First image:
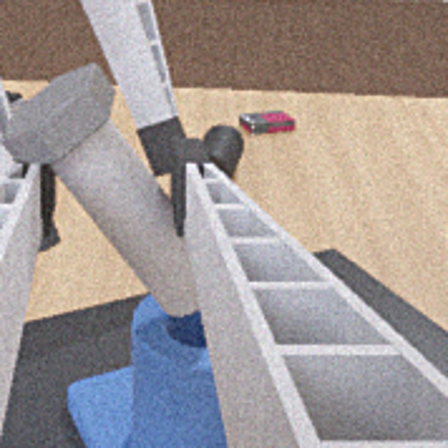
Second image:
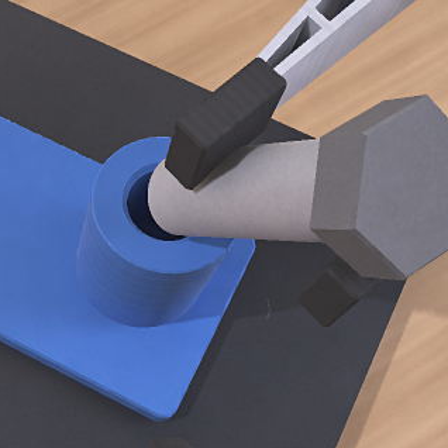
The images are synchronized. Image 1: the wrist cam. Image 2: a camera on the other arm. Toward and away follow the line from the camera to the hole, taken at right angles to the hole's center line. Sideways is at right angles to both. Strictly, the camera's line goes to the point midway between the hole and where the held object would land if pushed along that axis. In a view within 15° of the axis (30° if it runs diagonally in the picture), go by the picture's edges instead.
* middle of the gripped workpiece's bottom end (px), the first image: (196, 293)
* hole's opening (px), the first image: (202, 321)
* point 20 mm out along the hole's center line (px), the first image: (205, 240)
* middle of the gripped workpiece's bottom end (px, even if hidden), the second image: (176, 194)
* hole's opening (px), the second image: (167, 202)
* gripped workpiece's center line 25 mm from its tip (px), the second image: (264, 192)
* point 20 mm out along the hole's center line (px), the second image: (190, 150)
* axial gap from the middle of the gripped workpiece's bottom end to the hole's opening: 7 mm
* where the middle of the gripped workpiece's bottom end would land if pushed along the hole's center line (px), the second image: (169, 209)
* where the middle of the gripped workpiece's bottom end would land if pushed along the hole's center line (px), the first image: (195, 319)

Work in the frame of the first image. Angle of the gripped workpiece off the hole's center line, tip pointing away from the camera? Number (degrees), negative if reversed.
8

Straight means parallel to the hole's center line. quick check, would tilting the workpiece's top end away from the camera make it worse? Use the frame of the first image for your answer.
no

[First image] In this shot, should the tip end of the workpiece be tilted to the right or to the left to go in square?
It should be tilted to the left.

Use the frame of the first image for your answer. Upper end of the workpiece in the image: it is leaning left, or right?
left

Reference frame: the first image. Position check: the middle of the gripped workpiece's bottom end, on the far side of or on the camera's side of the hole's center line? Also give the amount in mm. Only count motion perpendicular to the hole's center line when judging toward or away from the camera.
1 mm to the far side
